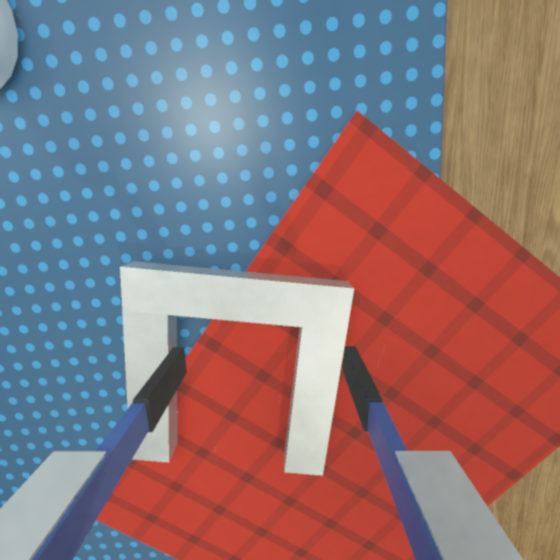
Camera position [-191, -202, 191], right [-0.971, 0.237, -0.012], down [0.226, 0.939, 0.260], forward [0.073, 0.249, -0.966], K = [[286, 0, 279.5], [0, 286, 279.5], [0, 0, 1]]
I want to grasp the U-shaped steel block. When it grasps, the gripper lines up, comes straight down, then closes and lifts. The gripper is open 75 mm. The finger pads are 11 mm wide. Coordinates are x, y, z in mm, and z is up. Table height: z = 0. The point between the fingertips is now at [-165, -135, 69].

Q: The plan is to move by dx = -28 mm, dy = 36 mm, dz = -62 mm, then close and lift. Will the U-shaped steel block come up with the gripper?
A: No
